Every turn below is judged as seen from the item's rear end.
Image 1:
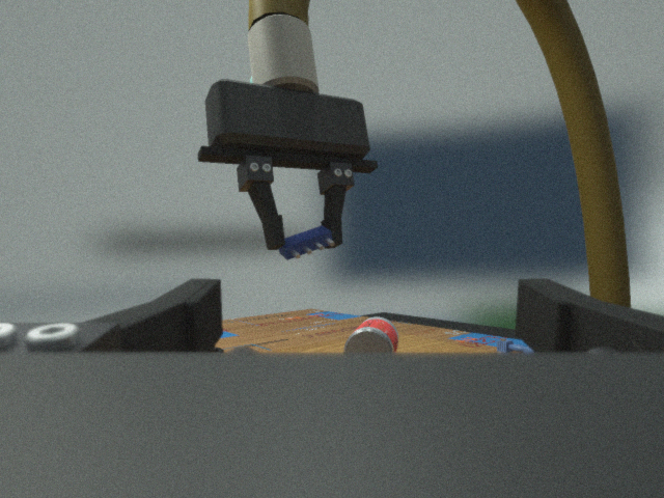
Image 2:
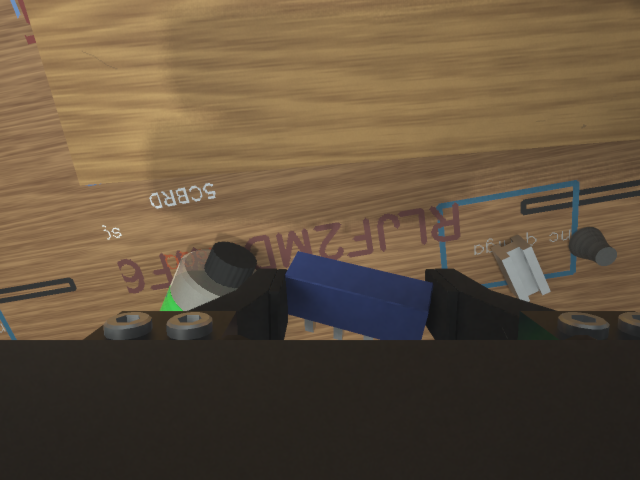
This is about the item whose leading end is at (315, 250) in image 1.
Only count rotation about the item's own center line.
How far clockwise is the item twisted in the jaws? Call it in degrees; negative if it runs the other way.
19
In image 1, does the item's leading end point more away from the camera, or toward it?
toward
